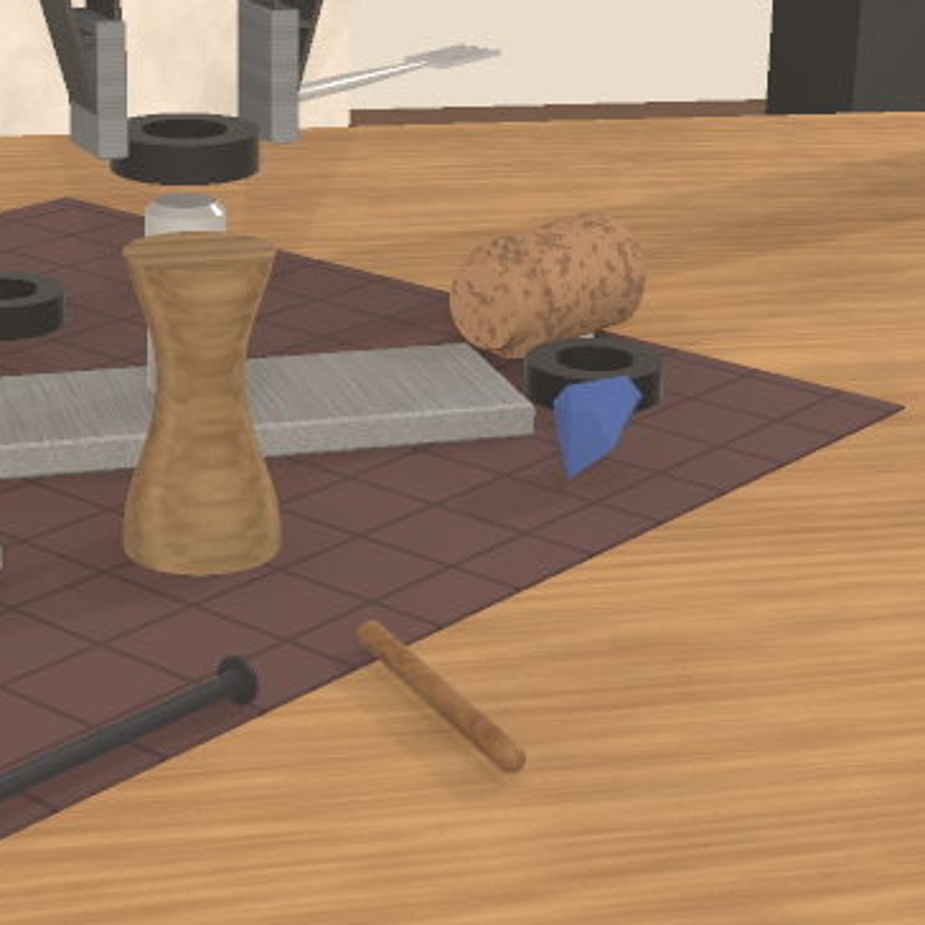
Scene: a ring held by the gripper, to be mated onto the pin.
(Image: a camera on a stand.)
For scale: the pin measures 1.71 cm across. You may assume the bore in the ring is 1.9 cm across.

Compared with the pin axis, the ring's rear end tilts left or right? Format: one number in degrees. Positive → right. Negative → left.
0

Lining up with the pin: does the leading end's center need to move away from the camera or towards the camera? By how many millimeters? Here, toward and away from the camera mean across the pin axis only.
0.0 mm

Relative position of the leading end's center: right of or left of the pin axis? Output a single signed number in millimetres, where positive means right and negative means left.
0.0
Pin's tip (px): (185, 200)
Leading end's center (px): (185, 168)
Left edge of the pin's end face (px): (154, 200)
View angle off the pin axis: 76 degrees
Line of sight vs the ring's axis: 77 degrees
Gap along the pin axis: 7.0 mm
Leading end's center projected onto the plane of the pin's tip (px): (185, 200)
